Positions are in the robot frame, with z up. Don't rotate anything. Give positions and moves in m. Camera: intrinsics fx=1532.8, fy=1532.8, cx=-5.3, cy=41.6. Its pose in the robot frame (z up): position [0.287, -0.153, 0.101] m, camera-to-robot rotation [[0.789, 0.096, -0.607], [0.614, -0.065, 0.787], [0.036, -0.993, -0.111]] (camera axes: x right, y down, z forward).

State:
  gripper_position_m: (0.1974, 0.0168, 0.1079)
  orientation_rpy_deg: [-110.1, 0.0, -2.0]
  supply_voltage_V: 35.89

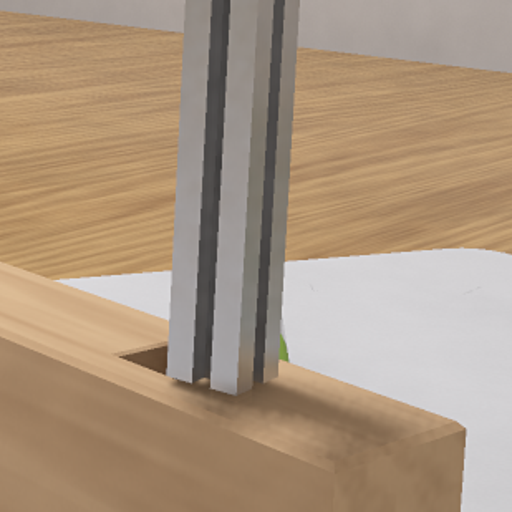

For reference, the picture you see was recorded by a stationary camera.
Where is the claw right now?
(0.1974, 0.0168, 0.1079)
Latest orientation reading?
[-110.1, 0.0, -2.0]
